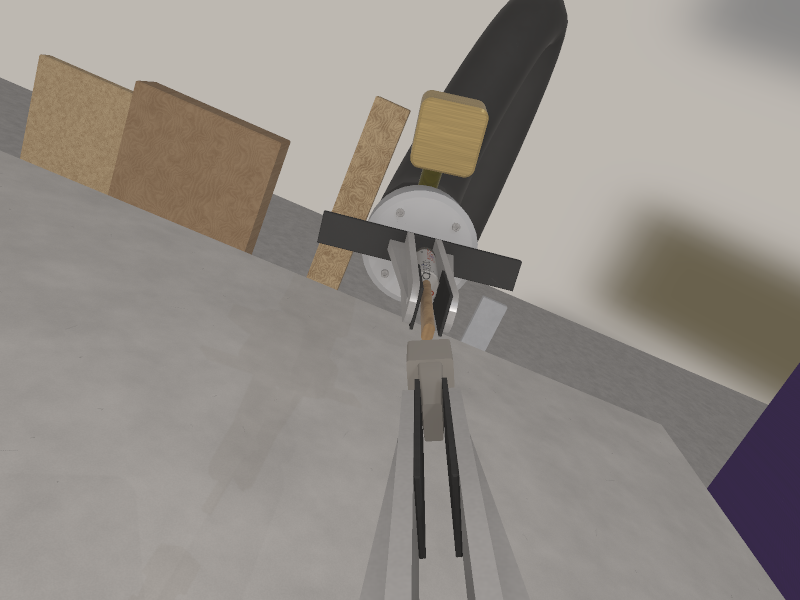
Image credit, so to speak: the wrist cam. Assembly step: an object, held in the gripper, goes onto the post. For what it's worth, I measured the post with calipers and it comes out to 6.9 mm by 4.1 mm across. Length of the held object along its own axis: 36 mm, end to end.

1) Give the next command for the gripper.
Twist the object 18° clockwise, as seen from its rear end. Then slide it straight on.
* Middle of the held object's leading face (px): [429, 363]
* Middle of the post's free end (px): [428, 333]
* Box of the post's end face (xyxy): [421, 323, 435, 342]
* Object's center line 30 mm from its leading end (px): [432, 410]
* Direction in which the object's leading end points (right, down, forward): [0.02, -0.26, 0.96]
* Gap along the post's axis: 28.0 mm
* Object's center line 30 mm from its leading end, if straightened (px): [432, 410]
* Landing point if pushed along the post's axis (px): [428, 332]
